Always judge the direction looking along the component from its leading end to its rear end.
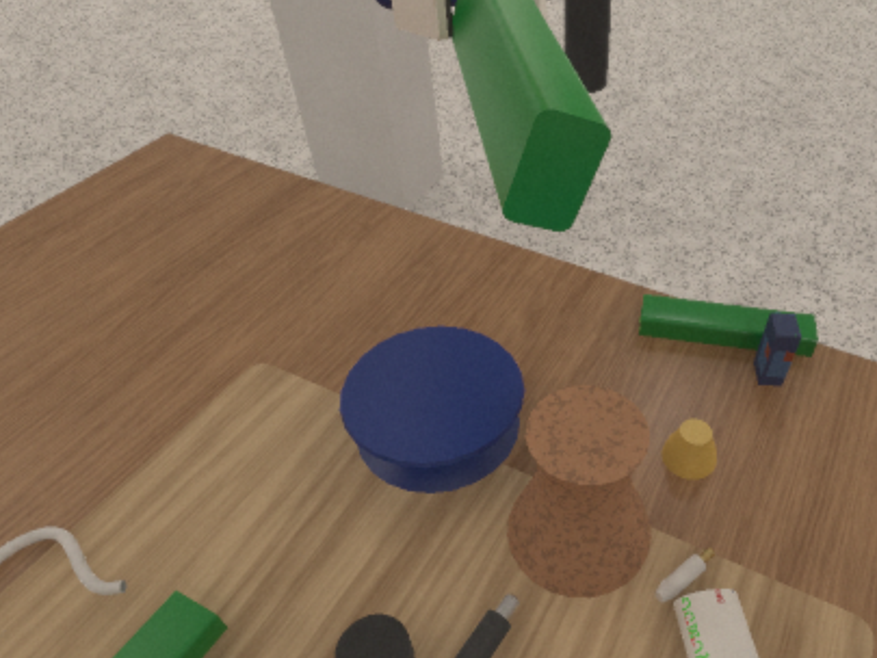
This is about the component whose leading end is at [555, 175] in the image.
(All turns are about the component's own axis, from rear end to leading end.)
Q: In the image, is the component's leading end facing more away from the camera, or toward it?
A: Toward

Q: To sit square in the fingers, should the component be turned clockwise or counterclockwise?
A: Counterclockwise
